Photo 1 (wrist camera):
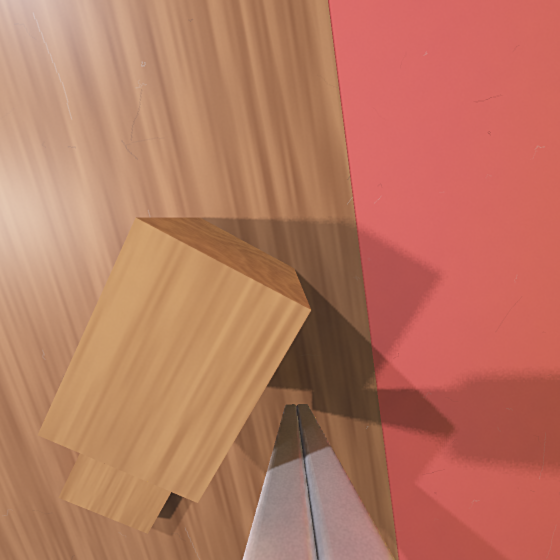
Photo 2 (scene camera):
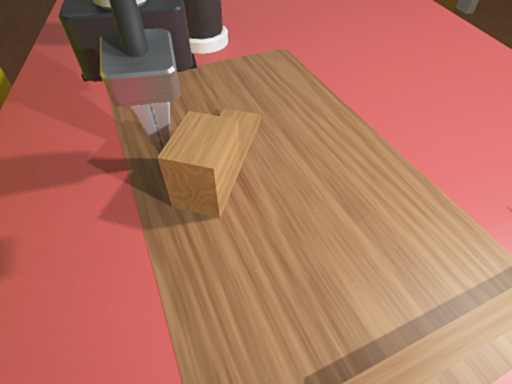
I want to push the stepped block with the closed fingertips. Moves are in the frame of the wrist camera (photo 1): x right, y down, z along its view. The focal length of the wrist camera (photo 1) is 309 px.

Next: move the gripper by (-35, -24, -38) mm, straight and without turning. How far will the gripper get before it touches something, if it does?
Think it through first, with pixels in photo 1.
Path of the gripper's tip: (296, 413) to (208, 393)
Height above the table: 14 mm to 45 mm
After 23 mm, a finger hits the stepped block at (219, 466).
Answer: About 23 mm
